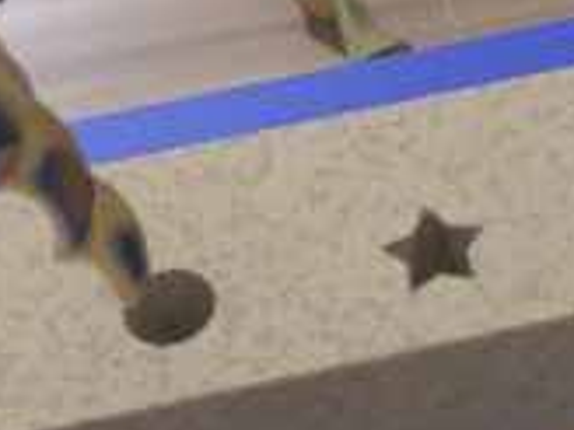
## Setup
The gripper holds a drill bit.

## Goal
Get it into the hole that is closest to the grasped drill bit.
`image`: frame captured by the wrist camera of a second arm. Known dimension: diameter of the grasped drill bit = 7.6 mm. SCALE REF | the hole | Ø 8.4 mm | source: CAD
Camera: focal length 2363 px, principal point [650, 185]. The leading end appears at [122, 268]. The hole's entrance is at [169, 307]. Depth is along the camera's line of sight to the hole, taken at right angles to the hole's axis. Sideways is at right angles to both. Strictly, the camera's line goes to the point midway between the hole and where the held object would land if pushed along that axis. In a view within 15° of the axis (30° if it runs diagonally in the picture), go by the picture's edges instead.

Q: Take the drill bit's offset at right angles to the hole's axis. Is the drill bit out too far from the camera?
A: No
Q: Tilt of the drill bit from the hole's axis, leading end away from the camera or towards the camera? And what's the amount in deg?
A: Away, 19.3 degrees
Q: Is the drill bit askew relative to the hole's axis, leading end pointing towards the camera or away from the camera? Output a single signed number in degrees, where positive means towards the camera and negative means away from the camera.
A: -19.3
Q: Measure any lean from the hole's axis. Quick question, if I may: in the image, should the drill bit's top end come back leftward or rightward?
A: It should come back 6.8° rightward.
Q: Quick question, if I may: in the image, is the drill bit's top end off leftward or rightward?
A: It is off 6.8° leftward.
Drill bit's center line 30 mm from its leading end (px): [28, 159]
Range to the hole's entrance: 21.7 cm
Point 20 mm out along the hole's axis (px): [119, 169]
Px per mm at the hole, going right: 11.3
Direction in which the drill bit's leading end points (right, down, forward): [0.02, 0.30, 0.95]
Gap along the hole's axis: 8.5 mm
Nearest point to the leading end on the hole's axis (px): [149, 250]
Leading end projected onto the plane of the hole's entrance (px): [144, 324]
